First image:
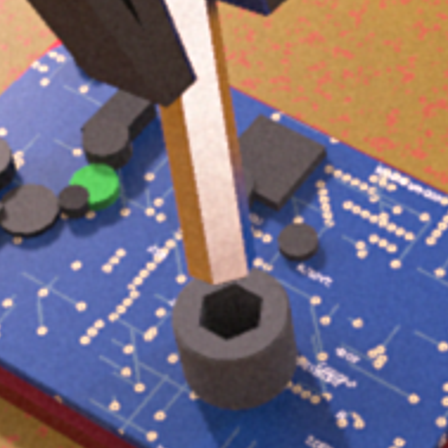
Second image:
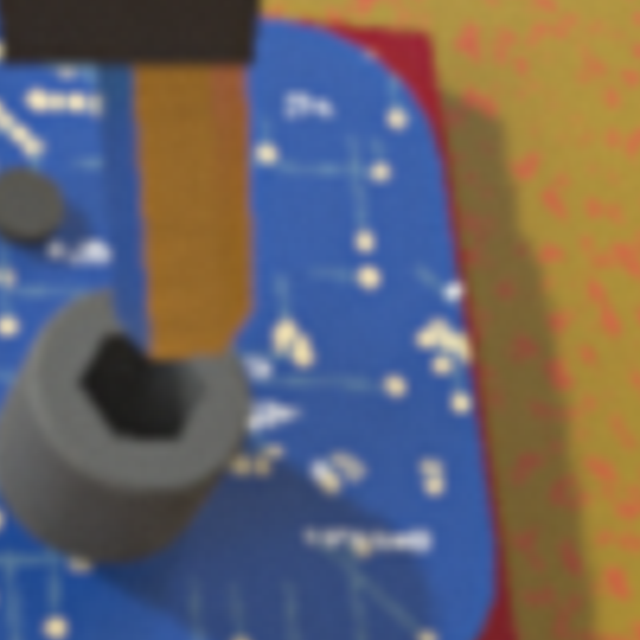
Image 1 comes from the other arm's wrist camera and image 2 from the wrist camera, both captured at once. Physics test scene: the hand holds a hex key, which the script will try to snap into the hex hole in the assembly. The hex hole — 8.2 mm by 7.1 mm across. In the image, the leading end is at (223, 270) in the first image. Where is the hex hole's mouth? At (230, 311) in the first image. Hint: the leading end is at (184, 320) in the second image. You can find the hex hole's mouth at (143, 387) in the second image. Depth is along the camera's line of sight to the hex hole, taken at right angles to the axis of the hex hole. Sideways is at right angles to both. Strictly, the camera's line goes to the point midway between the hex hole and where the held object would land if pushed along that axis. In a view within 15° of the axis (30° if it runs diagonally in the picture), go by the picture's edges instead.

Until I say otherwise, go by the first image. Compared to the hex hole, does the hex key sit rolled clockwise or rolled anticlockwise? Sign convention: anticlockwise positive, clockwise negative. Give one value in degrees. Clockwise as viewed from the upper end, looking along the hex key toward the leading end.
-5
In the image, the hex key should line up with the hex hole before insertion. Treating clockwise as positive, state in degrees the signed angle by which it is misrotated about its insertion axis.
+5°
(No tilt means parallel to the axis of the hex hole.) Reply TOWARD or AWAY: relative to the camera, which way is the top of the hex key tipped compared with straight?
AWAY
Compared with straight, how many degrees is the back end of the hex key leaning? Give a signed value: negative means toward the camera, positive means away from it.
+25°
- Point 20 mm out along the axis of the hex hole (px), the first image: (211, 208)
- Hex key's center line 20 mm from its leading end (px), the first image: (196, 110)
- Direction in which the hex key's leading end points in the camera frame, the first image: [0.09, 0.88, 0.47]
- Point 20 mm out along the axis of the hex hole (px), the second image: (245, 218)
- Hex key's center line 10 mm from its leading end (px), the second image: (177, 188)
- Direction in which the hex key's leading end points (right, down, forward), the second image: [0.05, 0.65, 0.76]
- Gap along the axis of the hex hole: 8 mm
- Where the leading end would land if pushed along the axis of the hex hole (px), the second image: (144, 386)
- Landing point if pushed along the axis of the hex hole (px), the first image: (231, 311)
